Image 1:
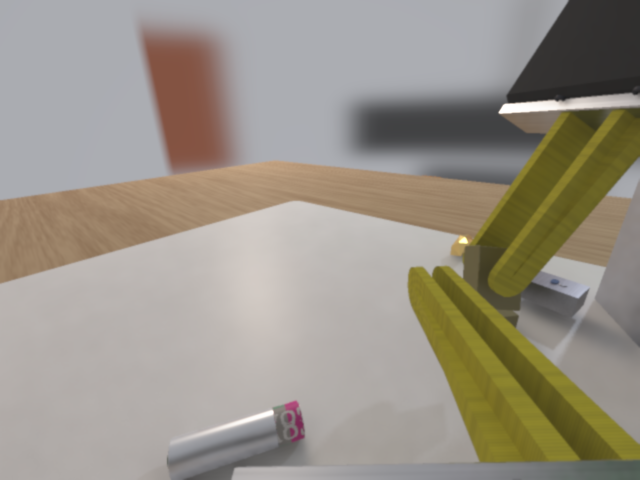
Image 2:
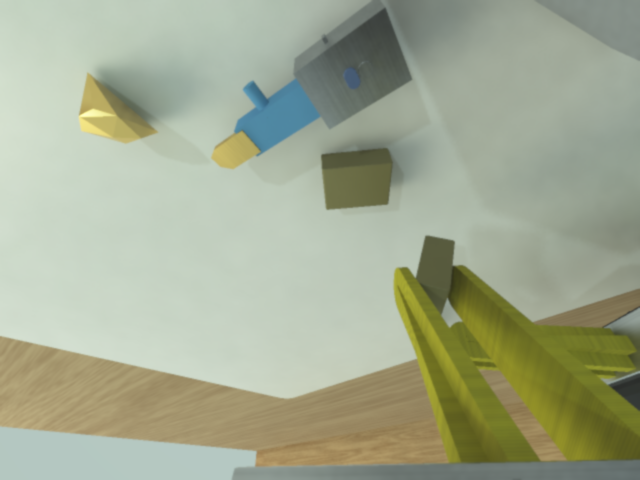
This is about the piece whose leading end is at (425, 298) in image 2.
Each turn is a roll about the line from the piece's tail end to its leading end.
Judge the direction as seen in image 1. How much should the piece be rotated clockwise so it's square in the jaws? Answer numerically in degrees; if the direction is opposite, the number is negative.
23
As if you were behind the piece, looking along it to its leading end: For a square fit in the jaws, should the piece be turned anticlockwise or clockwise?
anticlockwise
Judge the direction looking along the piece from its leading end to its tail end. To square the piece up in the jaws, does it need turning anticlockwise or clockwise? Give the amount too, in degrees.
clockwise, 23°
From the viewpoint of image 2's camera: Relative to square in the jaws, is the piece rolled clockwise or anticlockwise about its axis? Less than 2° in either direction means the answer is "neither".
clockwise
